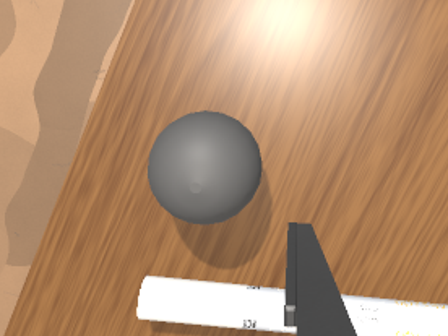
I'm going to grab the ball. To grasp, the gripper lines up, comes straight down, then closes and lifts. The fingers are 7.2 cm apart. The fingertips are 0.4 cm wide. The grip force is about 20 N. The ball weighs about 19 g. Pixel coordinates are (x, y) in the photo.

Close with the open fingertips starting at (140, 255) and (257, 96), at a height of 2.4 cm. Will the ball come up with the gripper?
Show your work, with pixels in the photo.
Way in: clear.
The fingers overlap it by 1.6 cm from their tips.
Width at the pads: 3.8 cm
Once gripped, the pads press on it about 10° from head-on.
Weight: about 19 g
Center of mass: (205, 167), 0.1 cm horizontally from the middle of where it's gripped
The pads can hold that.
Answer: Yes.
